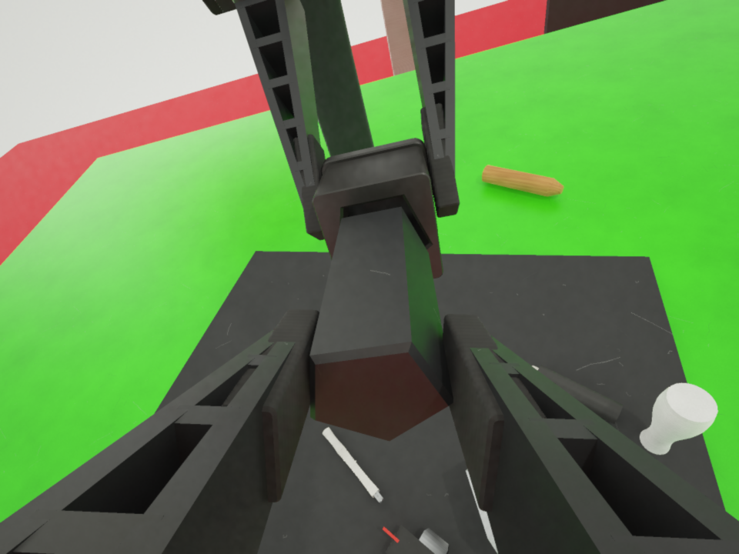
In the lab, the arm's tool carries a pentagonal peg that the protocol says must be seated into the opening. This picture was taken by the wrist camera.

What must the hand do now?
It's lined up and straight, so guide it straight in.
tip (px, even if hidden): (379, 246)
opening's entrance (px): (381, 239)
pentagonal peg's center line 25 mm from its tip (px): (378, 294)
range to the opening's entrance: 12.2 cm
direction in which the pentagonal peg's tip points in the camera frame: [0.04, -0.57, 0.82]
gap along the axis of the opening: 5.0 mm
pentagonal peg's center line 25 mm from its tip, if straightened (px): (378, 294)
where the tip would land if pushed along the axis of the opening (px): (380, 238)
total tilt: 0°
